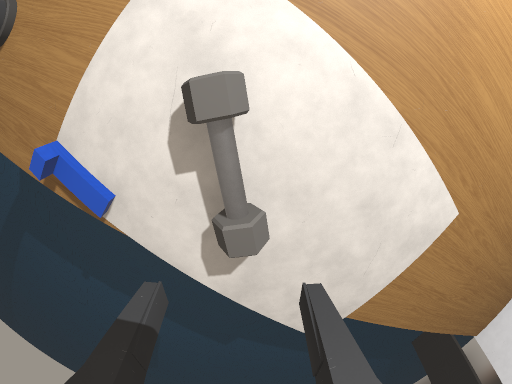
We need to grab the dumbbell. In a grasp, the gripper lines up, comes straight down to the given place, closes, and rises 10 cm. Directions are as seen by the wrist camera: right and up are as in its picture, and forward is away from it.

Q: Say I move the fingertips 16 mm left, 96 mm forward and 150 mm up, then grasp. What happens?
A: A finger hits the dumbbell on the way in.

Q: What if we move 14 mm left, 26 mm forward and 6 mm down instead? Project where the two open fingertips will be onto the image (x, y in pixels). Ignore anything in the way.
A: (160, 281) and (266, 284)

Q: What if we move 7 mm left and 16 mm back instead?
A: (136, 304) and (290, 311)

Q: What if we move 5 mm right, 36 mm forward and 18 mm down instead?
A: (195, 295) and (296, 295)
